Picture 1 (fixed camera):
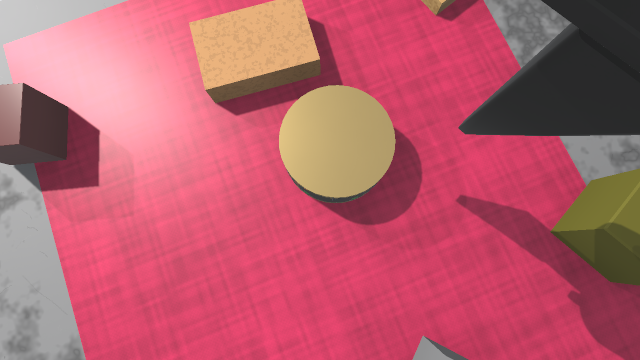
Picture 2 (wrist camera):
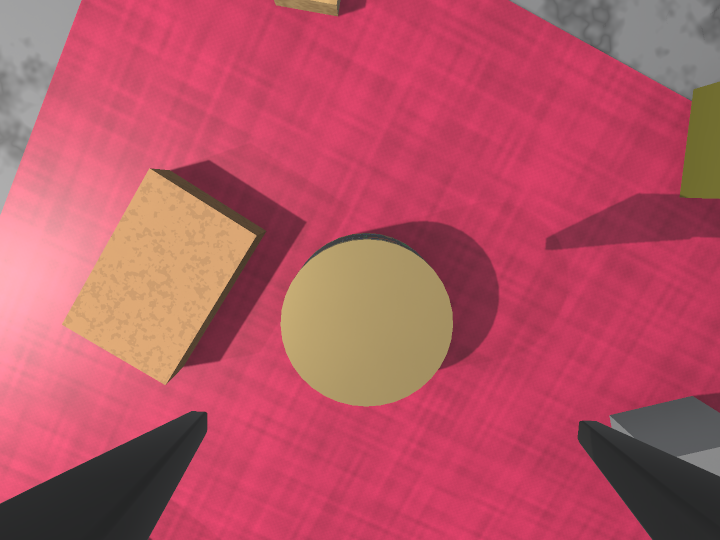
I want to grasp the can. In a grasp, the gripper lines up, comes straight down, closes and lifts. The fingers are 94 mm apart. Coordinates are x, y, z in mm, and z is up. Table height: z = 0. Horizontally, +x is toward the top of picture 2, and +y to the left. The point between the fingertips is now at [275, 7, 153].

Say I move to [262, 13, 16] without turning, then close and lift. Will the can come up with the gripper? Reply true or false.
true

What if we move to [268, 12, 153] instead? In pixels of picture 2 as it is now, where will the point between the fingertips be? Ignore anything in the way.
[375, 451]

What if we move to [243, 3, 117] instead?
[397, 465]
